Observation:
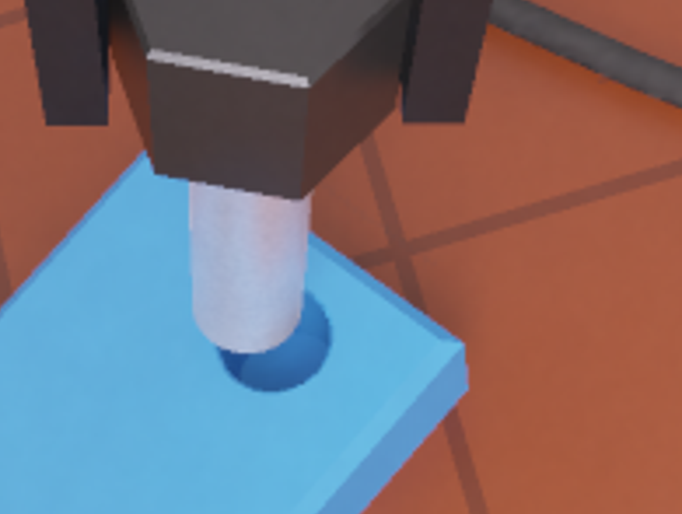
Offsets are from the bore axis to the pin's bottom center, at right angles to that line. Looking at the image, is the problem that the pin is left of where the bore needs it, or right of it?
It's left of it.
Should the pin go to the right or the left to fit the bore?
It should go to the right.
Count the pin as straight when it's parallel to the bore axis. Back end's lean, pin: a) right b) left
a
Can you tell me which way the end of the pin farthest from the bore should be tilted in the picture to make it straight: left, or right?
Left
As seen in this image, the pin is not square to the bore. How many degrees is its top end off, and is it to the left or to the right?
11 degrees, to the right
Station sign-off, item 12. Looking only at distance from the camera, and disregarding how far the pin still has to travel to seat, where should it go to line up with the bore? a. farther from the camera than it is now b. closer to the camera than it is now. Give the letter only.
b
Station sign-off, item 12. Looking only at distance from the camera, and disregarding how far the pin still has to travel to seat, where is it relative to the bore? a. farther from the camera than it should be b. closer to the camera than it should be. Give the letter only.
a
